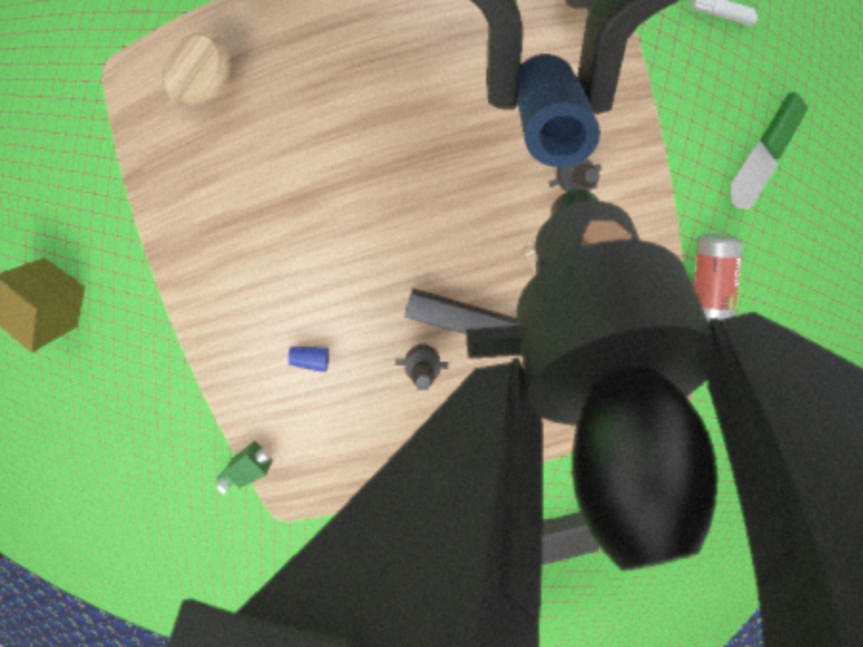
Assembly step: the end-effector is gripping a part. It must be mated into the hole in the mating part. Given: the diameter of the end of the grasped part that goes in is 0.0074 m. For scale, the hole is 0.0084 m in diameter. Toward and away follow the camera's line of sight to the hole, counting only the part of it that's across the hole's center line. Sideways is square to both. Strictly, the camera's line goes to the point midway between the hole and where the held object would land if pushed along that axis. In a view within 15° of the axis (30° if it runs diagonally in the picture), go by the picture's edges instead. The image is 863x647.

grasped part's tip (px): (575, 208)
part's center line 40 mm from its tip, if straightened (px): (631, 501)
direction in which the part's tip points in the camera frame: [-0.04, -0.78, 0.62]
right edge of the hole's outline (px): (586, 130)
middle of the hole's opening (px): (562, 136)
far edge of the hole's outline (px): (568, 155)
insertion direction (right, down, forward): [0.01, -0.79, 0.61]
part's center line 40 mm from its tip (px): (649, 497)
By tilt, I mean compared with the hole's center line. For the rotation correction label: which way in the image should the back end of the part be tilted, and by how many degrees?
Left, 2°
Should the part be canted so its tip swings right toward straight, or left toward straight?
Right
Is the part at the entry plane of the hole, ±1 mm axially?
no
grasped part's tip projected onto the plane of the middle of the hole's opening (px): (555, 137)
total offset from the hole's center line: 1 mm
